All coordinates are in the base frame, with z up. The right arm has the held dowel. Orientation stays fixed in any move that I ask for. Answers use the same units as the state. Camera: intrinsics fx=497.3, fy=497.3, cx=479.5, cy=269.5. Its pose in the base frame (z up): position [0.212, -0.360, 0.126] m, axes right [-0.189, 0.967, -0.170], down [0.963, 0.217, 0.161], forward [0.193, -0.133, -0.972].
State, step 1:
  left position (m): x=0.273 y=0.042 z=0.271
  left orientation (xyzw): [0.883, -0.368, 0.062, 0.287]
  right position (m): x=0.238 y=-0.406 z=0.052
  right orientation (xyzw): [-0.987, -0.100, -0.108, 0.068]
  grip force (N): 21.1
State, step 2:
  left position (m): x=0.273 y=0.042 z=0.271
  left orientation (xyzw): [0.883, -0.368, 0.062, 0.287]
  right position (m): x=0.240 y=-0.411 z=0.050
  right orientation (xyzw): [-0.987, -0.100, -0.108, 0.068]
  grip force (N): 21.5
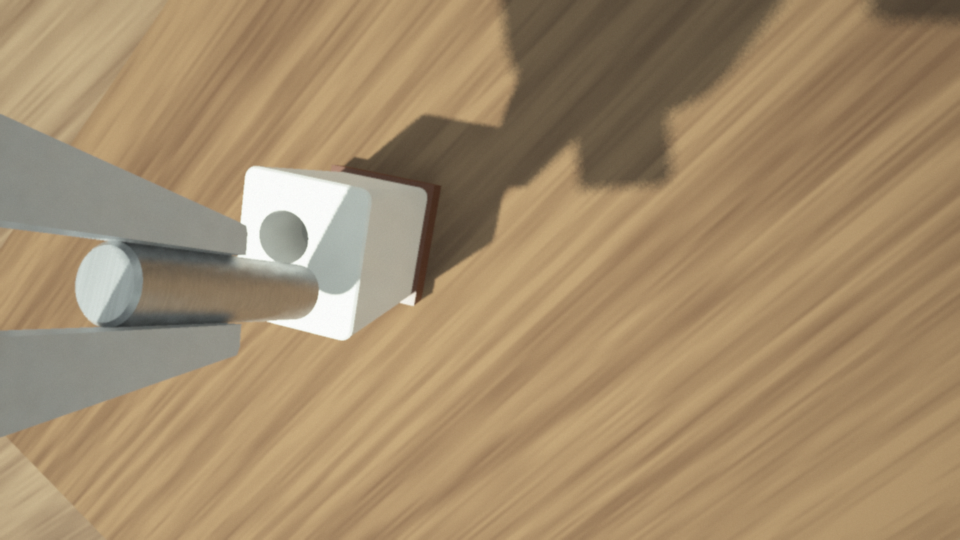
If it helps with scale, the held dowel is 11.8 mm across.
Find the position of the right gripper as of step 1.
x=0.238 y=-0.406 z=0.052
